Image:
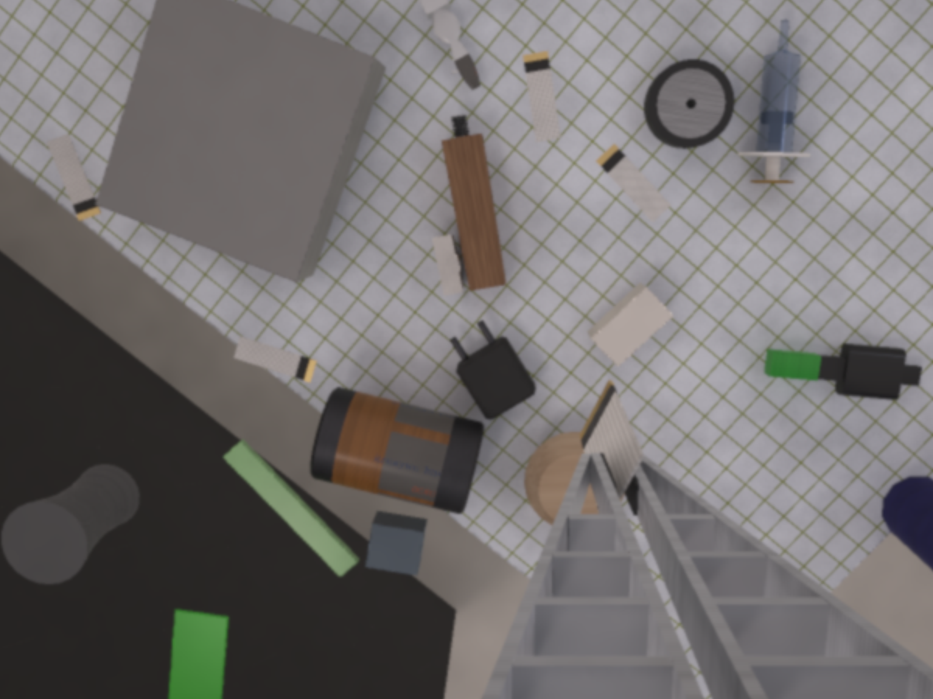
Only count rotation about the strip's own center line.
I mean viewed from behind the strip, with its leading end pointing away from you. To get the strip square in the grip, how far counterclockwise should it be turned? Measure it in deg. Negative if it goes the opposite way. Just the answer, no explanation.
+25.6
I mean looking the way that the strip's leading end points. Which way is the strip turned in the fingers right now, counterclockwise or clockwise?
clockwise
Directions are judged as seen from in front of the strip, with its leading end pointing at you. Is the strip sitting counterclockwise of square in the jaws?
yes
